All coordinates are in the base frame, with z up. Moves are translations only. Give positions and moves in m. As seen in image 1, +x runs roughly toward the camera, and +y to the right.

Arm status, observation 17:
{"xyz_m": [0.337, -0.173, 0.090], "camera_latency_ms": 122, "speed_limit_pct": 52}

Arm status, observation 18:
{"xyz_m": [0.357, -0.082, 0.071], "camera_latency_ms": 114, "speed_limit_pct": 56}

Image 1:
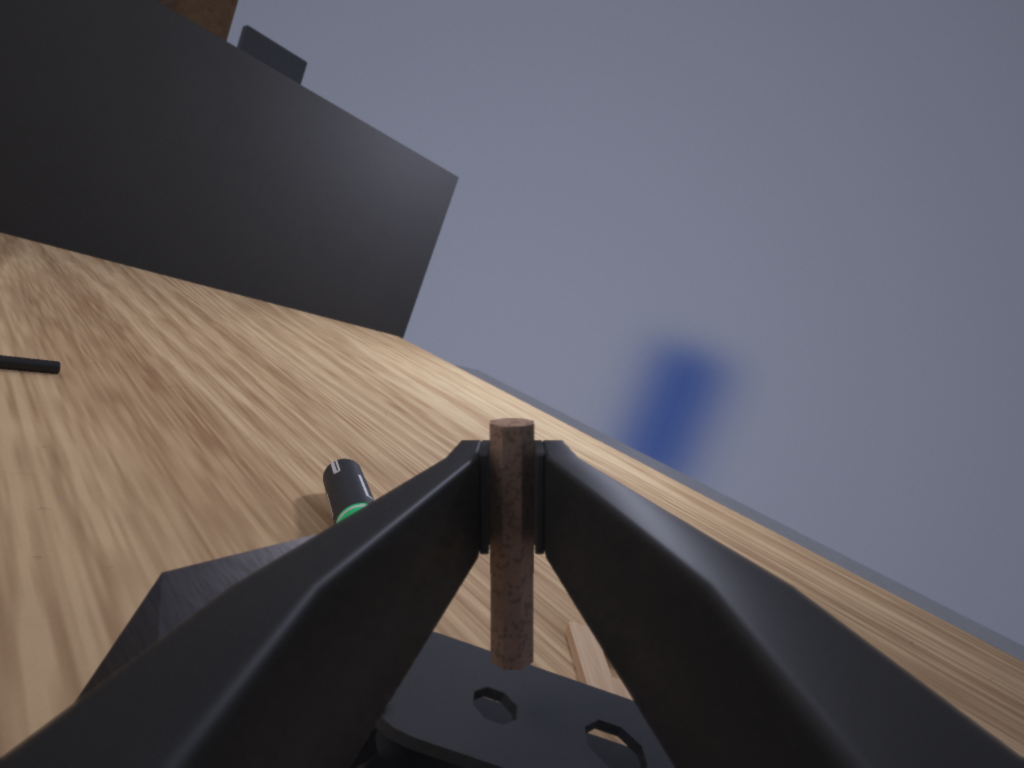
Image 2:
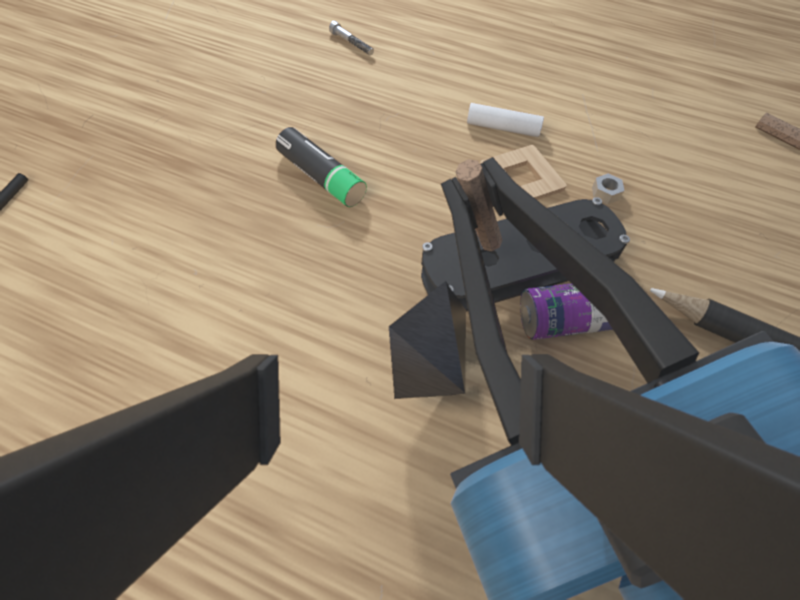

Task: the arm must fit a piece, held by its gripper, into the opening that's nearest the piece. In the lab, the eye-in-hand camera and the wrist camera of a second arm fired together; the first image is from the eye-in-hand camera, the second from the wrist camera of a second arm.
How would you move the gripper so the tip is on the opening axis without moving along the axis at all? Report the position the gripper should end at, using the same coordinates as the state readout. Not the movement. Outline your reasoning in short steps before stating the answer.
Now at [0.357, -0.082, 0.071]
Move by [-0.001, 0.001, 0.000]
x: 0.357 - 0.001 = 0.356
y: -0.082 + 0.001 = -0.081
z: 0.071 + 0.000 = 0.071
Answer: [0.356, -0.081, 0.071]
